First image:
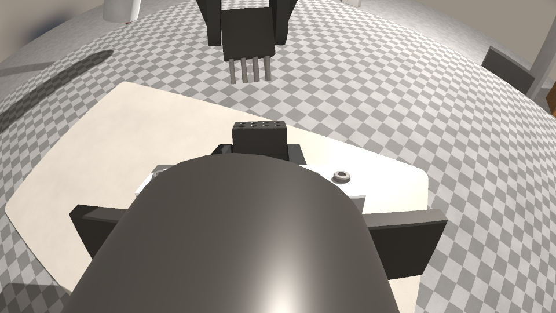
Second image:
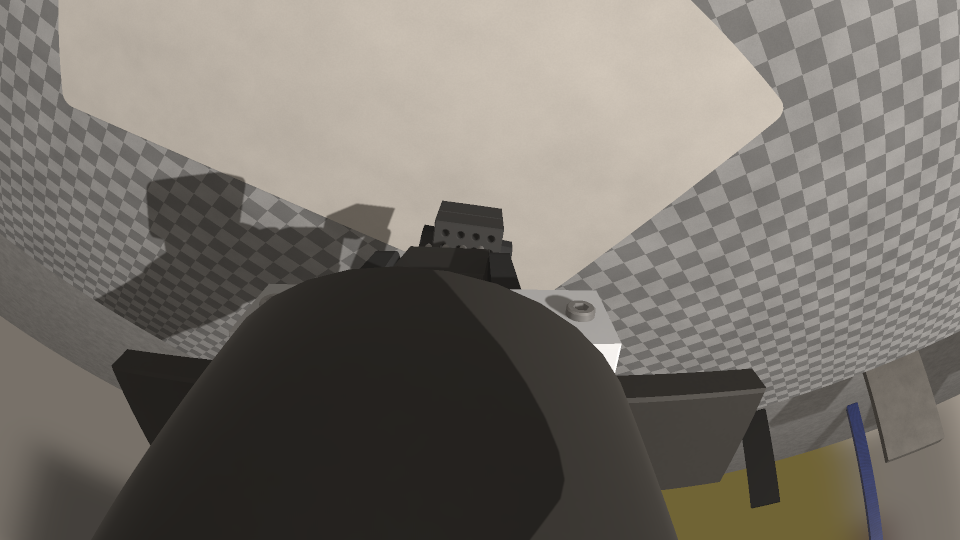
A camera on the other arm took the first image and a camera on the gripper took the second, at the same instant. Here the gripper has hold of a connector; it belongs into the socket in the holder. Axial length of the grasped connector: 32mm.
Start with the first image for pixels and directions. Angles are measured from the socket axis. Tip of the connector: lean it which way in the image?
Left
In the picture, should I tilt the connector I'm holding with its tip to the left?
Yes
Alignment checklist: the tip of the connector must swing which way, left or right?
left
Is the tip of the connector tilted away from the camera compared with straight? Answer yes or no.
no
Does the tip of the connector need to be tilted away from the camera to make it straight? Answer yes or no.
yes
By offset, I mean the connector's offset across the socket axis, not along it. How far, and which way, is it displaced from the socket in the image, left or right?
3 mm left
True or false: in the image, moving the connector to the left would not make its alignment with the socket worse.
False
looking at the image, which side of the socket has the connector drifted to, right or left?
left
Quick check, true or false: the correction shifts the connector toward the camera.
True
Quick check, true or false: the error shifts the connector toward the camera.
False
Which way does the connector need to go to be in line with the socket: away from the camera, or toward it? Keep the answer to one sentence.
It needs to go toward the camera.
